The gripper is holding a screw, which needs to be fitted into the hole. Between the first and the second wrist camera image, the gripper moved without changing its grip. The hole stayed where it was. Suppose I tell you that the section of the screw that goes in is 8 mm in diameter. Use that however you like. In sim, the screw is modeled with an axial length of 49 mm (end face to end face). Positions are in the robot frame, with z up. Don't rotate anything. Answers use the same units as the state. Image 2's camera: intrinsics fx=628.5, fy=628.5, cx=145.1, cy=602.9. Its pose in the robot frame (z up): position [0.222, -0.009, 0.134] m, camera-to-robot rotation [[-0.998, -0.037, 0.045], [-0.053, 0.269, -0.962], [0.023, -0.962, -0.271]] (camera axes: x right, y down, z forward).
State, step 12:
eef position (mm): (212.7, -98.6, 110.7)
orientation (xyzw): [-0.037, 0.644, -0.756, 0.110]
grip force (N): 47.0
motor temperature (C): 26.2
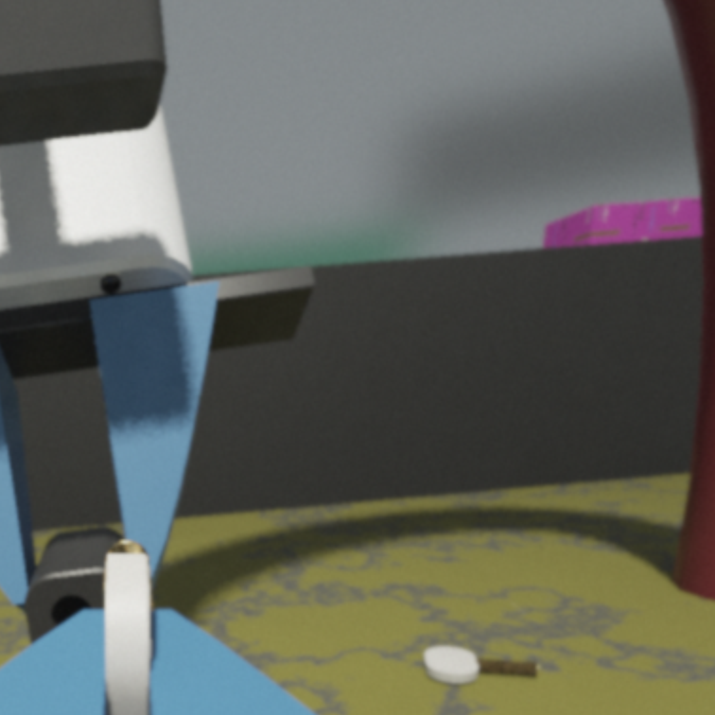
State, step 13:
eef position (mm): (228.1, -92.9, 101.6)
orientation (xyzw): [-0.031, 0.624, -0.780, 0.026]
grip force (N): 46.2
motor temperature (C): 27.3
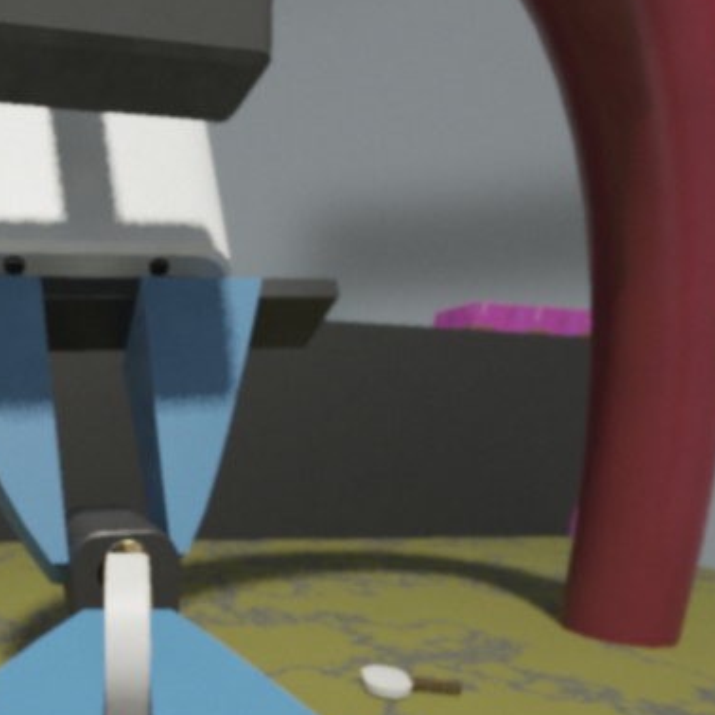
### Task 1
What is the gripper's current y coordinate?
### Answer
-92.9 mm

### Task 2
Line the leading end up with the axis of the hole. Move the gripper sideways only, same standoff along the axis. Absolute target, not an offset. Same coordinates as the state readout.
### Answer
(227.5, -93.0, 95.1)

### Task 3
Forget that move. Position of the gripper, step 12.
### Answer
(212.7, -98.6, 110.7)
